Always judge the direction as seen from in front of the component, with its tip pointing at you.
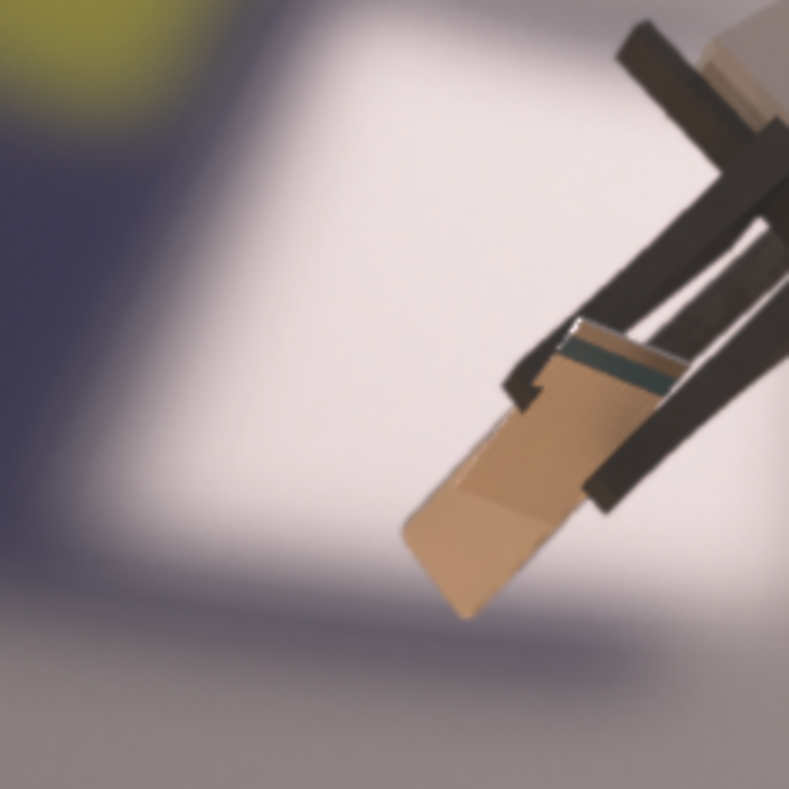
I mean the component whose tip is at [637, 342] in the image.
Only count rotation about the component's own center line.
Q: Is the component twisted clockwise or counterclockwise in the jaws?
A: Counterclockwise

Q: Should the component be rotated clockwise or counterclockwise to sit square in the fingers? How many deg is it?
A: 31 deg clockwise
